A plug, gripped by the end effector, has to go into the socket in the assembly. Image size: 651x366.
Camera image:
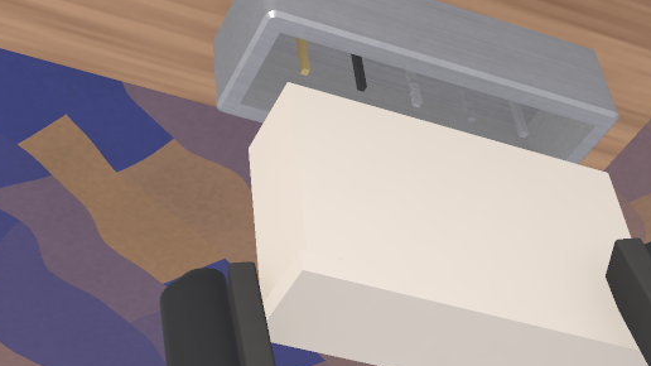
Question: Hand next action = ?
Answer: It's lined up and straight, so slide it straight in.
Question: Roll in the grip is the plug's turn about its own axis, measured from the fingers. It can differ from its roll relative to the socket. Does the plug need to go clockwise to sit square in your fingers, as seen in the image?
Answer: No
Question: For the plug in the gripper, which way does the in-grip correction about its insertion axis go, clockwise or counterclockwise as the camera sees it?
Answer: counterclockwise
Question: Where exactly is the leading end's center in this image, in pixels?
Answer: [430, 158]
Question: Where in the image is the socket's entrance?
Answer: [419, 114]
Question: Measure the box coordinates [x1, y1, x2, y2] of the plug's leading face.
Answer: [248, 79, 607, 227]
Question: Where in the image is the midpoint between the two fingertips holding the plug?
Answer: [431, 269]
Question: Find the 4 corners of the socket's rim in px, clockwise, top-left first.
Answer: [279, 32], [595, 125], [542, 187], [239, 103]
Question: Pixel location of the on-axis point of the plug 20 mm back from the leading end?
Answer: [468, 331]
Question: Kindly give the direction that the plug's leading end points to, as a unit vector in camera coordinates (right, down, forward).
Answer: [-0.01, -0.75, 0.66]
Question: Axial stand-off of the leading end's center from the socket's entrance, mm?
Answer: 5.9 mm
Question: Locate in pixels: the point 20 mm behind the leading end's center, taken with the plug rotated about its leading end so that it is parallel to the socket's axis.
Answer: [468, 331]
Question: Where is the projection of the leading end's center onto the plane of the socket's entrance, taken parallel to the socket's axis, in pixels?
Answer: [420, 114]
